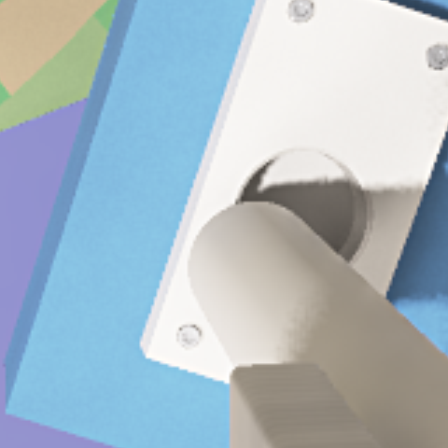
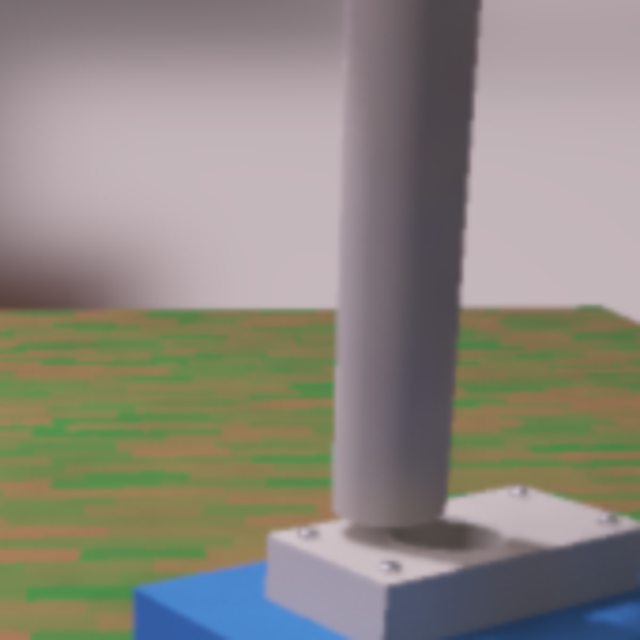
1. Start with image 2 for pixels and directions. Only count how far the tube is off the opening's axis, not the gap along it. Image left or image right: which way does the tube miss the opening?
Image left
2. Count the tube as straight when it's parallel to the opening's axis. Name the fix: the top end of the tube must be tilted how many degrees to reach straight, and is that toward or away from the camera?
4 degrees away from the camera
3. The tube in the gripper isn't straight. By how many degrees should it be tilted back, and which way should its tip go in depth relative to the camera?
4°, tip toward the camera
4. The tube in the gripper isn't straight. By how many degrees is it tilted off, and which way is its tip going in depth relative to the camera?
4°, tip away from the camera
